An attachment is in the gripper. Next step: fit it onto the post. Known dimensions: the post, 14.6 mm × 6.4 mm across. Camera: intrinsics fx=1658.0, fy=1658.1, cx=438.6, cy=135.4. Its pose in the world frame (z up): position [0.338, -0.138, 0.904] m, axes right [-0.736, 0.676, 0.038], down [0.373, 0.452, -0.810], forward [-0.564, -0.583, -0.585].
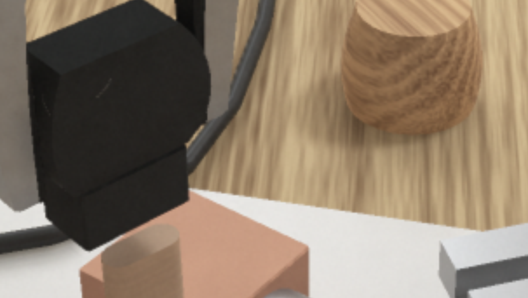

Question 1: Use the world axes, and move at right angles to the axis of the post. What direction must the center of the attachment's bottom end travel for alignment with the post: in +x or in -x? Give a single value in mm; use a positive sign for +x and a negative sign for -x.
-3
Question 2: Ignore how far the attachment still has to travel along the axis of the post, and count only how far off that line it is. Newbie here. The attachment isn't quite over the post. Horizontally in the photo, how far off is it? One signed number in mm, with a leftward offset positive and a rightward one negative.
+3 mm
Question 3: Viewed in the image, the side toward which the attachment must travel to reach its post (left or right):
Right
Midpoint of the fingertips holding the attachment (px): (117, 156)
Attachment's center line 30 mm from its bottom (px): (103, 58)
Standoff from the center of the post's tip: 8 mm
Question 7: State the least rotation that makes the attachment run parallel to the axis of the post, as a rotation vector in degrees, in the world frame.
[0, 0, 0]
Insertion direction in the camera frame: [-0.04, 0.81, 0.58]
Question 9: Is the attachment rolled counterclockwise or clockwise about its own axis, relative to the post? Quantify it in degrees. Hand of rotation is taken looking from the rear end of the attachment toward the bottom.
Counterclockwise, 2°
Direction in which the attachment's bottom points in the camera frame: [-0.04, 0.81, 0.58]
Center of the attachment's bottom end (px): (118, 209)
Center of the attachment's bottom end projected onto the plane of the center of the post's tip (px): (122, 247)
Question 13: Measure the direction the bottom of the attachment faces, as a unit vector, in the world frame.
[0.00, 0.00, -1.00]
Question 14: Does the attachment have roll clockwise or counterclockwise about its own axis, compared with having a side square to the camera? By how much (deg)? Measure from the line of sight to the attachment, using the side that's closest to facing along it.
Counterclockwise, 32°
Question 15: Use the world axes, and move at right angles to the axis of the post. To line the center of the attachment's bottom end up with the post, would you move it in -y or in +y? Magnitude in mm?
+y, 2 mm
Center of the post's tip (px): (140, 245)
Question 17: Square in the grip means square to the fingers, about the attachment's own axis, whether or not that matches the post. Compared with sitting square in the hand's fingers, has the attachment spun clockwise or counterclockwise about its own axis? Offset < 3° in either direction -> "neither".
neither
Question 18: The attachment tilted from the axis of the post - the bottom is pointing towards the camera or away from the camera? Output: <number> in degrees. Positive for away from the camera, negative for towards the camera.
0
